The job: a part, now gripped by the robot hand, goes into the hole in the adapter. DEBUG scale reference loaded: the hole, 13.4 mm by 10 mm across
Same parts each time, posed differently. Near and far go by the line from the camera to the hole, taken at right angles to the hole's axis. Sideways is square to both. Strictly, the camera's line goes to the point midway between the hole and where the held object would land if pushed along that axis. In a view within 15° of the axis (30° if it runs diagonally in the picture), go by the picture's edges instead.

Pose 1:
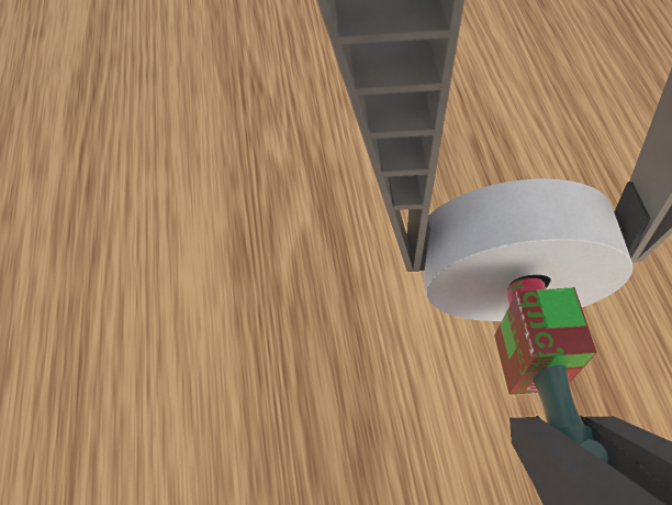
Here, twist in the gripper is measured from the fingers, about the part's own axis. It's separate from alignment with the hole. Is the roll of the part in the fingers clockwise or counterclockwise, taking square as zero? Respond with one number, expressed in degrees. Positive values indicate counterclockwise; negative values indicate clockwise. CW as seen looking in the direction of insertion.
0.0

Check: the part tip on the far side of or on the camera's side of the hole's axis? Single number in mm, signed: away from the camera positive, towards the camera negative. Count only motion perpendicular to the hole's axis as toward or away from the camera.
-4.3

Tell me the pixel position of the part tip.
[524, 287]

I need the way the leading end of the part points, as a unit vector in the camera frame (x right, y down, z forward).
[-0.04, -0.79, 0.61]

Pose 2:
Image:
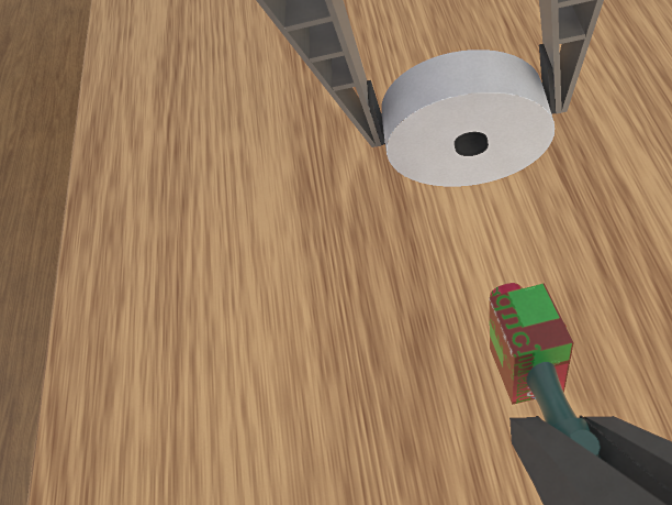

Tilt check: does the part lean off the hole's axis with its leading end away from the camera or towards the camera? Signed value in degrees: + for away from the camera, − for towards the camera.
4.4

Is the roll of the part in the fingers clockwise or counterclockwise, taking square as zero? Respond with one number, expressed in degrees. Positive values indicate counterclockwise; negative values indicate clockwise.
9.1

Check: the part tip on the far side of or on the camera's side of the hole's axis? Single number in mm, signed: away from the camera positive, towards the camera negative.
-7.2

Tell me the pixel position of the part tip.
[505, 294]

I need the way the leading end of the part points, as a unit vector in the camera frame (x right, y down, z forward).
[-0.14, -0.70, 0.70]

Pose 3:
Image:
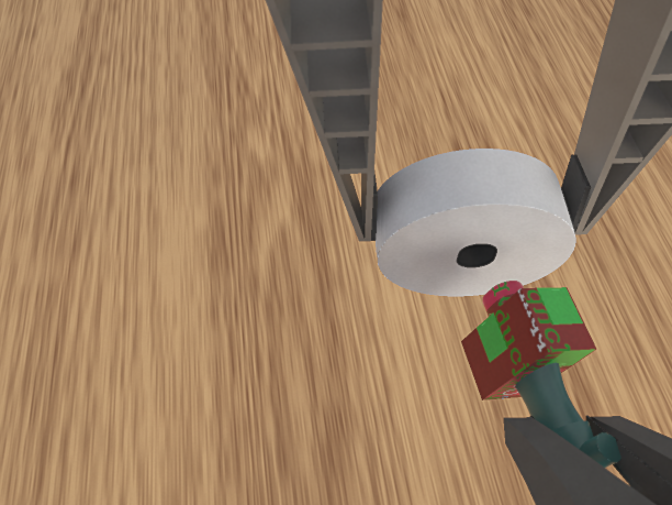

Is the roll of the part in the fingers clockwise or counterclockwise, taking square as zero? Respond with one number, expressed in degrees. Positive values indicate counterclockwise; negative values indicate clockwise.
-21.0

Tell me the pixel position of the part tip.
[501, 291]

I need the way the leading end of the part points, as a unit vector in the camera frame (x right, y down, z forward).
[-0.16, -0.75, 0.64]

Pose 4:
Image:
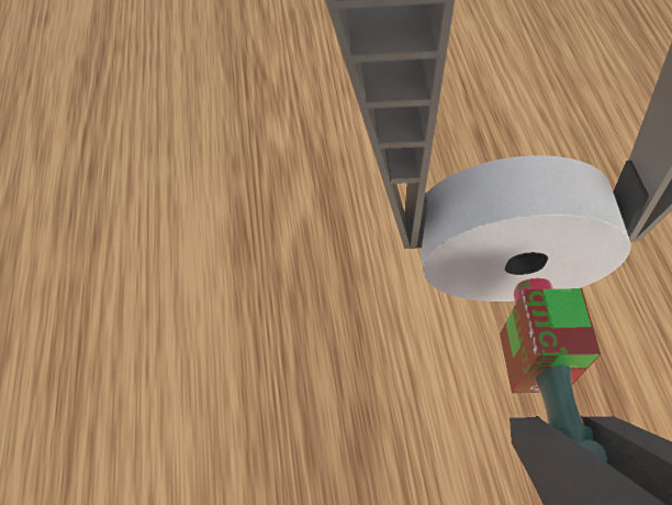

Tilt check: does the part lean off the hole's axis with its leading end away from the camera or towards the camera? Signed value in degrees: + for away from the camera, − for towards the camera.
0.0

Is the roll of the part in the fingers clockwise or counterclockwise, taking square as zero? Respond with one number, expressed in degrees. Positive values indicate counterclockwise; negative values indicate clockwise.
0.0

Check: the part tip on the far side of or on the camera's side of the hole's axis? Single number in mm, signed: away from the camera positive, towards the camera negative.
0.0

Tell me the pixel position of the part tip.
[531, 287]

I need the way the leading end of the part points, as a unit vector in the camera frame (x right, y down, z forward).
[0.01, -0.80, 0.61]

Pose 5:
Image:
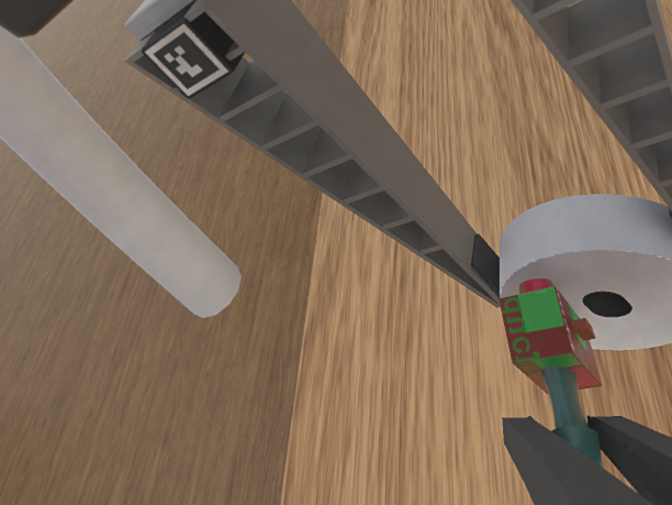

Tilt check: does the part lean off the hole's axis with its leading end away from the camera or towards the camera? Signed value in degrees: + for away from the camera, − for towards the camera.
-8.9

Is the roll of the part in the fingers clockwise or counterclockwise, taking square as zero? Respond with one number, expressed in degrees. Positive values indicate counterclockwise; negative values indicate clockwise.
28.2

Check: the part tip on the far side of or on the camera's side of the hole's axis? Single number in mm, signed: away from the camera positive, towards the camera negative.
-13.2

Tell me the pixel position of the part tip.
[537, 287]

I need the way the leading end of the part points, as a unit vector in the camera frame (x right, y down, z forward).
[0.01, -0.80, 0.61]
